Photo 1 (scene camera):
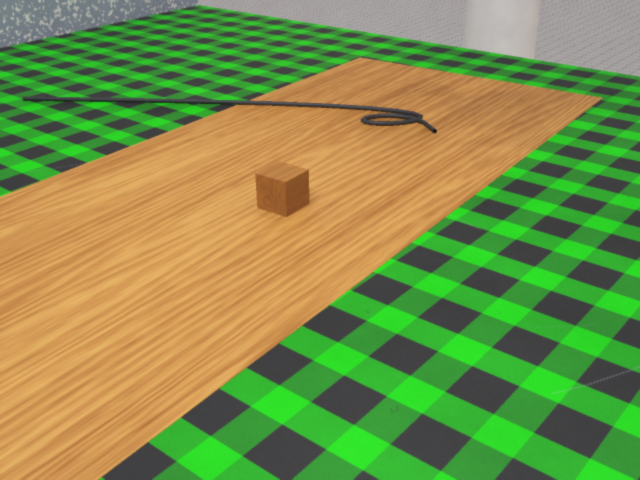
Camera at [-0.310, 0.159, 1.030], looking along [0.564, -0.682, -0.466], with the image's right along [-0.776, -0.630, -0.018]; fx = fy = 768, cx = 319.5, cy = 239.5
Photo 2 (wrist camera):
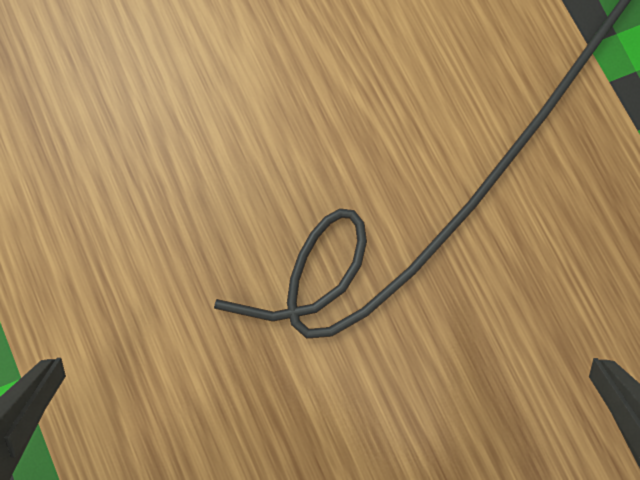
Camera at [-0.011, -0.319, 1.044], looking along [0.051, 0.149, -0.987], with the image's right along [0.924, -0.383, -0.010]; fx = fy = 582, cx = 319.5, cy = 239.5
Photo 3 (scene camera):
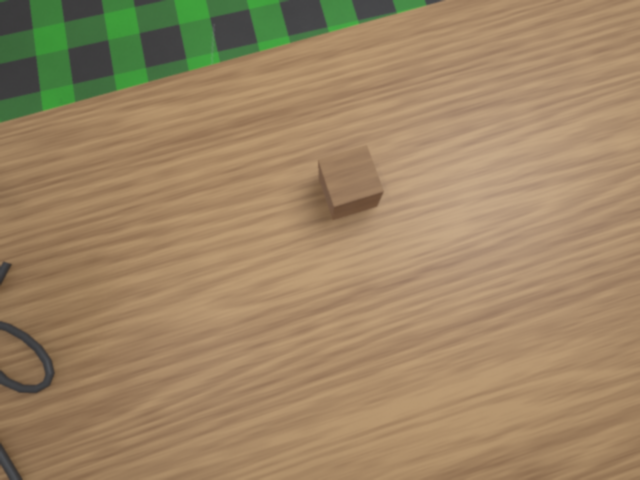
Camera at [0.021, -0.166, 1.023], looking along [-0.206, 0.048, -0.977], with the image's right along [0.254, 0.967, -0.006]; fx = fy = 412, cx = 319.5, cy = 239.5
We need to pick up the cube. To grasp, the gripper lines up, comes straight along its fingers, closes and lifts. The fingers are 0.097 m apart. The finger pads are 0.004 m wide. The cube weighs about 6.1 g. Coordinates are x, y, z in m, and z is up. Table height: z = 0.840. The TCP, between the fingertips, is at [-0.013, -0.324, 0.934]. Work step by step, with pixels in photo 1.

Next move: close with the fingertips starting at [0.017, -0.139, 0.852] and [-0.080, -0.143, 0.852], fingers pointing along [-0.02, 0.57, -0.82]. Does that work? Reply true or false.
Open fingertips: [219, 166] and [349, 204]
Their height above the table: 0.012 m
Way in: clear.
The fingers overlap it by 0.013 m from their tips.
Width at the pads: 0.021 m
Once gripped, the pads press on it head-on.
Weight: about 6.1 g
Center of mass: [282, 188]
The pads can hold that.
Answer: true
